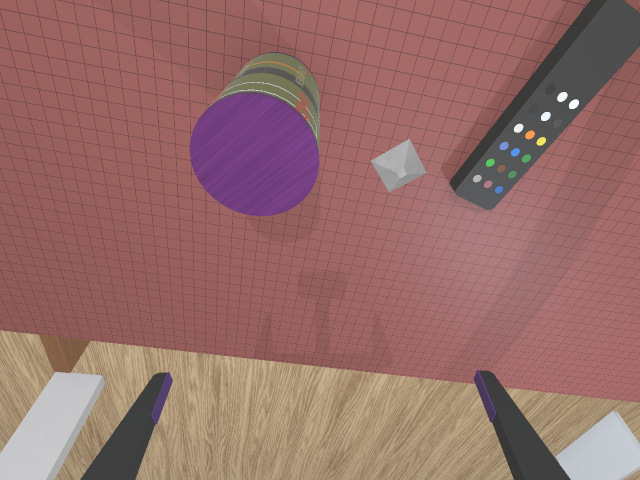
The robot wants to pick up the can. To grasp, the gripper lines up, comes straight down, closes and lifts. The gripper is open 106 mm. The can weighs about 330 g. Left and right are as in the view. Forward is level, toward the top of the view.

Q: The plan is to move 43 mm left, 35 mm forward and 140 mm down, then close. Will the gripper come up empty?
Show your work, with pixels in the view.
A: Open fingertips: [163, 136] and [337, 134]
Their height above the table: 81 mm
Way in: clear.
The fingers overlap it by 41 mm from their tips.
Width at the pads: 65 mm
Once gripped, the pads press on it head-on.
Weight: about 330 g
Center of mass: [268, 123], 1 mm horizontally from the middle of where it's gripped
The pads can hold that.
Answer: No
